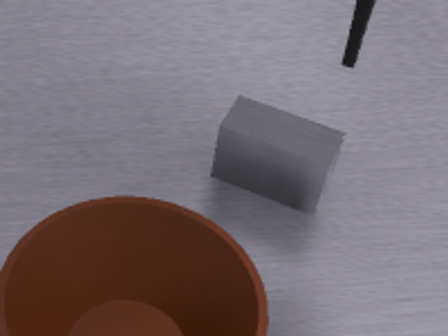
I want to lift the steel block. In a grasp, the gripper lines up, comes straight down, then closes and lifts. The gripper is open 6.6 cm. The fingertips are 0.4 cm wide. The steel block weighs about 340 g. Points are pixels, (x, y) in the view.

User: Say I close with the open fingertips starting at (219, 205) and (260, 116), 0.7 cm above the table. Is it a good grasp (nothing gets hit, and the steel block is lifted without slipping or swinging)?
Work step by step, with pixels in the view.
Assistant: Way in: clear.
The fingers overlap it by 2.7 cm from their tips.
Width at the pads: 2.4 cm
Once gripped, the pads press on it head-on.
Weight: about 340 g
Center of mass: (276, 155), 1.6 cm horizontally from the middle of where it's gripped
The pads can hold that.
Answer: Yes
